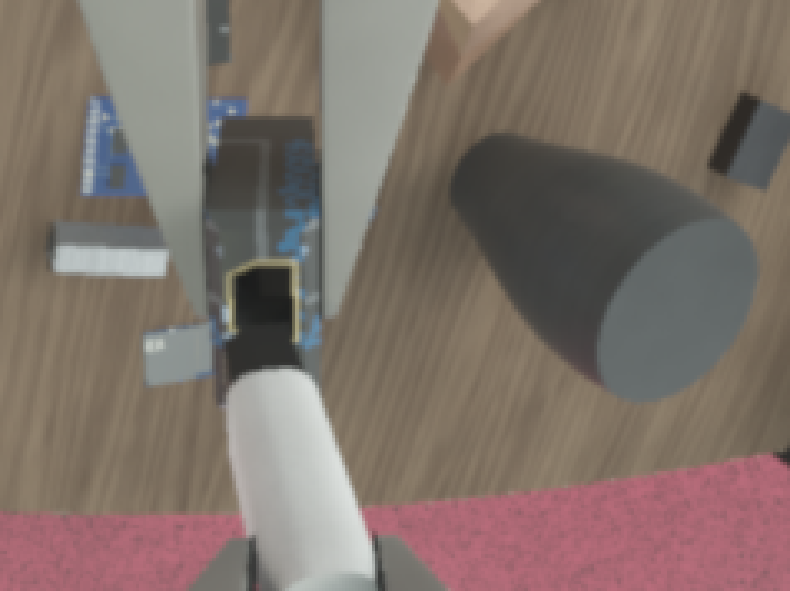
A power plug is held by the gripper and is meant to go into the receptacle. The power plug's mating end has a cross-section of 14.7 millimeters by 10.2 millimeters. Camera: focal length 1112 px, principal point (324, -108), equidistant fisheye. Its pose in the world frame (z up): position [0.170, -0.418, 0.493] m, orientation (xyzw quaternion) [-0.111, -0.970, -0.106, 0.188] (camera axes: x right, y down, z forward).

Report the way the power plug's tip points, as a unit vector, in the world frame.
[-0.20, 0.05, -0.98]
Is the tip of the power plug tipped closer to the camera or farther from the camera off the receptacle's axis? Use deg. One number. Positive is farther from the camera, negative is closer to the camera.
0
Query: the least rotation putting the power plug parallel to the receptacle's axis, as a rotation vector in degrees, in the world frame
[3, 9, 0]
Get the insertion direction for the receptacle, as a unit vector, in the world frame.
[-0.35, 0.09, -0.93]
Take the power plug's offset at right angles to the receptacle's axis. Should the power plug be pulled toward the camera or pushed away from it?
pulled
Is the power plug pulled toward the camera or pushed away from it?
pushed
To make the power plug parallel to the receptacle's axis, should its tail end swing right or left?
left
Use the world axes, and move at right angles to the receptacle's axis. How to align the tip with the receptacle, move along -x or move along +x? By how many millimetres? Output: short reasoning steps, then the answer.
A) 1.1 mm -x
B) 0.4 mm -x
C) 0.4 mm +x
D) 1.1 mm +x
Move right ≈ 0.6 mm, along [-0.90, 0.24, 0.37]
Move farther from the camera ≈ -2.2 mm, along [0.26, 0.97, 0.00]
x: 0.6 × -0.9 + -2.2 × 0.26 = -1.1 mm
Final answer: A
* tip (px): (256, 363)
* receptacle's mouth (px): (263, 302)
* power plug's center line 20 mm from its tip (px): (276, 439)
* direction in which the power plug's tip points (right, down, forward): [-0.19, -0.17, 0.97]
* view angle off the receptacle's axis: 30°
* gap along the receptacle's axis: 15.9 mm
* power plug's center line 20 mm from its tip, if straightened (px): (252, 438)
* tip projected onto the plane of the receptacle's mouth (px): (259, 313)
